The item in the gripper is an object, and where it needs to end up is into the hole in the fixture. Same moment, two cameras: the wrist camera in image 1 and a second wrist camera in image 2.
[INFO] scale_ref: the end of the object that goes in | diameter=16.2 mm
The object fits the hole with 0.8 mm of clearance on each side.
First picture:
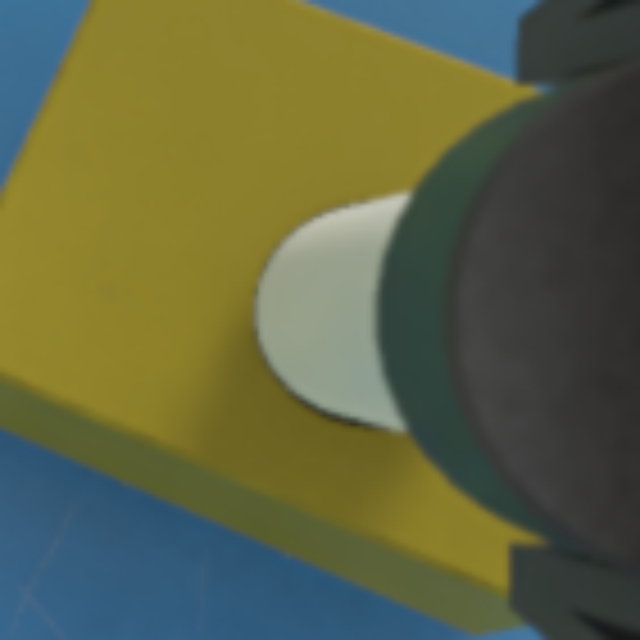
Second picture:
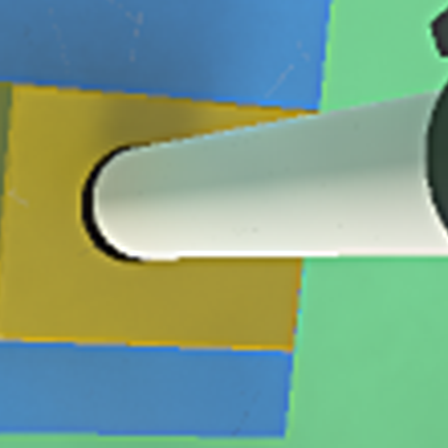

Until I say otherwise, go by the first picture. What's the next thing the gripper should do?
Tilt the object's back end 8.9° up in the image, pivoting on its tip. Move the object 0.8 mm right. Then push it straight in.
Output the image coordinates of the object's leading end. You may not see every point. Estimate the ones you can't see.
(367, 312)
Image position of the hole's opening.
(374, 314)
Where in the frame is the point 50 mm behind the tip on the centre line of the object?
(498, 313)
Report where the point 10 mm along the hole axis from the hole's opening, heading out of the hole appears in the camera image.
(396, 294)
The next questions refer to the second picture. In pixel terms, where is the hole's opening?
(135, 203)
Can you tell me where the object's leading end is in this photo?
(144, 202)
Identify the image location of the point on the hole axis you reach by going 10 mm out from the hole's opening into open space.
(169, 210)
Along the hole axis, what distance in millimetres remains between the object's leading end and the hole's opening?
1.4 mm
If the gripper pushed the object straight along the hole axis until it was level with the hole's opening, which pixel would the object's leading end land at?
(140, 201)
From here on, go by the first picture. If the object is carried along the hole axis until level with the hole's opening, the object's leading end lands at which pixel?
(364, 314)
